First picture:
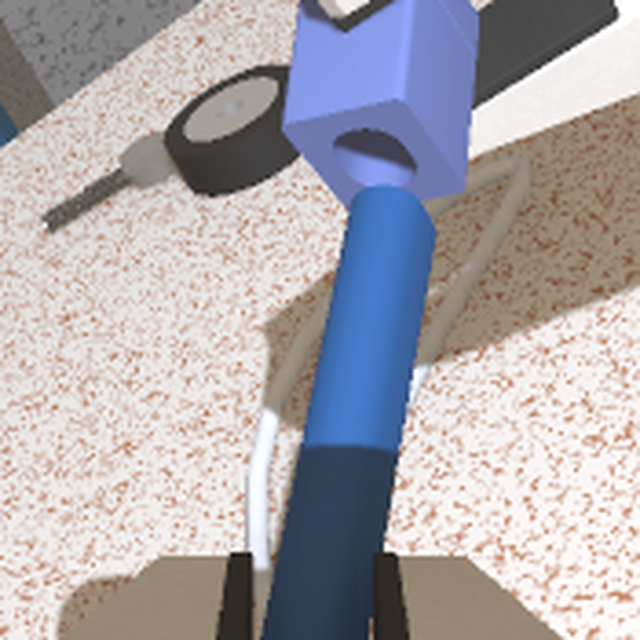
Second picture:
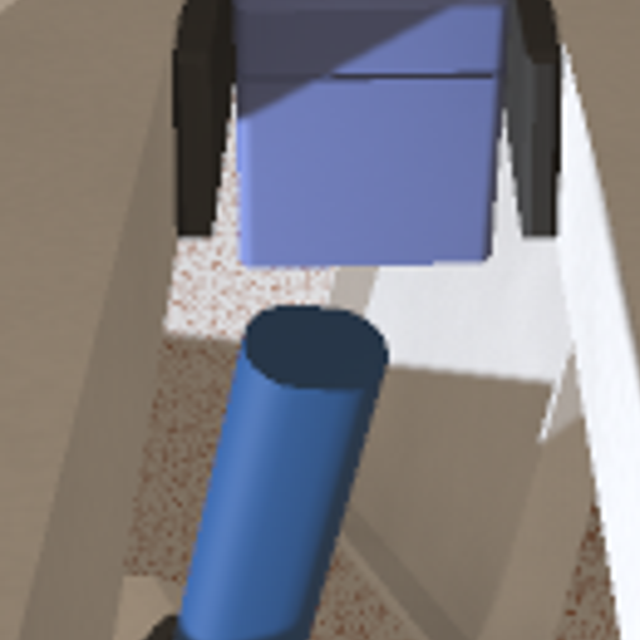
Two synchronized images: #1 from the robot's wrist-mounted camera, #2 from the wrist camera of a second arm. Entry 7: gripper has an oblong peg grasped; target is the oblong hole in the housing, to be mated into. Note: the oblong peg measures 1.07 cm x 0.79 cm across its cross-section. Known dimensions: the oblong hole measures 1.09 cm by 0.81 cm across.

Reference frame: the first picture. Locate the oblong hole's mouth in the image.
(375, 159)

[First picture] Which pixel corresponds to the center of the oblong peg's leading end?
(393, 221)

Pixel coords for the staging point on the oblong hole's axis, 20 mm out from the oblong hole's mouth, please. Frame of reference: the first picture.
(357, 319)

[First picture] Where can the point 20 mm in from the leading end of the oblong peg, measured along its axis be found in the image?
(364, 374)

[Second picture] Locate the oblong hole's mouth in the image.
(361, 188)

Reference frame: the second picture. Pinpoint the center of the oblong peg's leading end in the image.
(316, 347)

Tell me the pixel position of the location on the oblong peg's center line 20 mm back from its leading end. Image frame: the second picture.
(271, 520)

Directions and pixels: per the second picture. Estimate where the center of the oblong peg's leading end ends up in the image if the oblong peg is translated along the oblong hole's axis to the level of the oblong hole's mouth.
(317, 241)

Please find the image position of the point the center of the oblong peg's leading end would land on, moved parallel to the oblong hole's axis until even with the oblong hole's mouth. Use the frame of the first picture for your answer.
(402, 132)

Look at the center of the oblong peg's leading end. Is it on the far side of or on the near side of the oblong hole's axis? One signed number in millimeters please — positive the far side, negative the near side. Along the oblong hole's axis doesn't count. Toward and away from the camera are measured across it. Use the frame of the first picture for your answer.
-5

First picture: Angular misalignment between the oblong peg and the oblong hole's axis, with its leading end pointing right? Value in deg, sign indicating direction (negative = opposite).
4

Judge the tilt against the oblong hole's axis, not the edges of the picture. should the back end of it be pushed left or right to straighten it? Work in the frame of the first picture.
right

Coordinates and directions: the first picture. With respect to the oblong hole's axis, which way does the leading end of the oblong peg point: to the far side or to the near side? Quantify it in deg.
9° to the far side

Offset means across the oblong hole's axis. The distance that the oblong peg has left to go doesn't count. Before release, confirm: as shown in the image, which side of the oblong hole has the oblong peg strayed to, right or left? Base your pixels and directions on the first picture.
Right

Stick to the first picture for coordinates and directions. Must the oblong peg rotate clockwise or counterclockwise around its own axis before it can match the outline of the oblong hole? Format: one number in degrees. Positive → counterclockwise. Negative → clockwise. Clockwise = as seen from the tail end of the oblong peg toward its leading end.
1

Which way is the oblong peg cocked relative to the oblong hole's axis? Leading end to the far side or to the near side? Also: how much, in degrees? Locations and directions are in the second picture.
2° to the far side

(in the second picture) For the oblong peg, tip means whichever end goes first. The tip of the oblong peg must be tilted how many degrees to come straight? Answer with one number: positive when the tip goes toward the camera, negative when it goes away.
+2°
